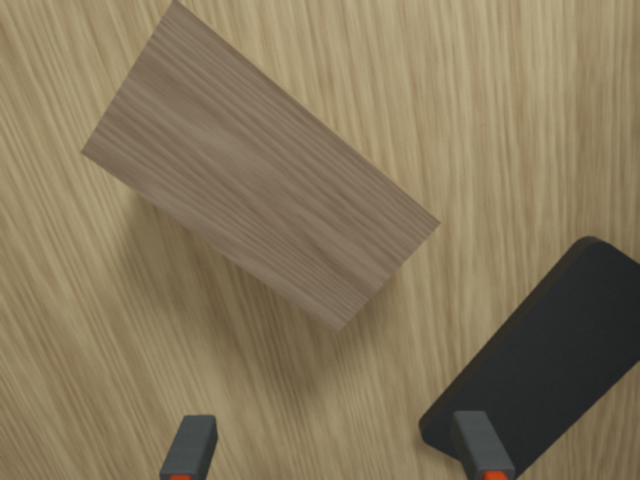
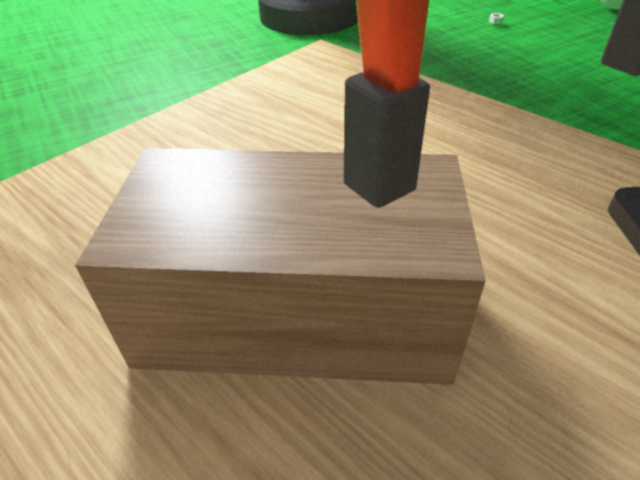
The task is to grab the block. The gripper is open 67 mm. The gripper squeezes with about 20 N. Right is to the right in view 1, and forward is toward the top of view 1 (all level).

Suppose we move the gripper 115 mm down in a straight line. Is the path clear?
No
